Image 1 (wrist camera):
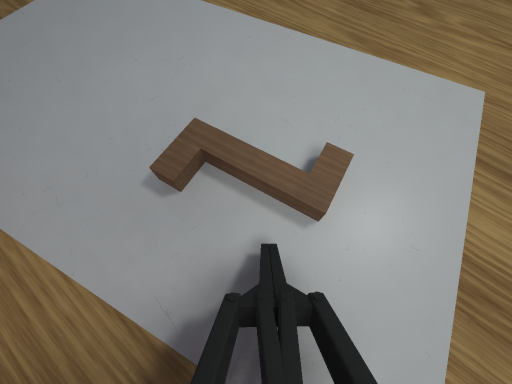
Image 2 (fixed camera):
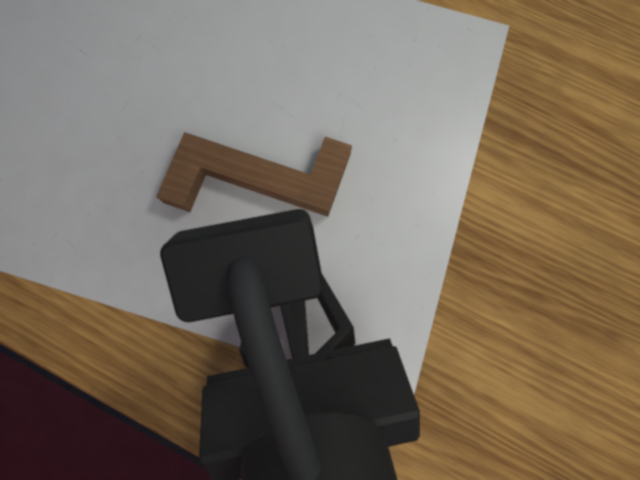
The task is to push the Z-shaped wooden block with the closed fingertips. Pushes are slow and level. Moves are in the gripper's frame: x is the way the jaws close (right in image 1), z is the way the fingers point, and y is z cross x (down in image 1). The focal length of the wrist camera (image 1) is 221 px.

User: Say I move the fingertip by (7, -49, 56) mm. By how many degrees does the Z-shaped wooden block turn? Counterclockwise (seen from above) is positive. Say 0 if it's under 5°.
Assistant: 24

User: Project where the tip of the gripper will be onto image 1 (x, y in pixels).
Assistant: (274, 158)

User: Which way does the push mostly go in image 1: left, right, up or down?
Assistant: up

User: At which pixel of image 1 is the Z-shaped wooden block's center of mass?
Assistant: (253, 167)

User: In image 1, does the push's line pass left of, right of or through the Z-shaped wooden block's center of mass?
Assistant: Right of it
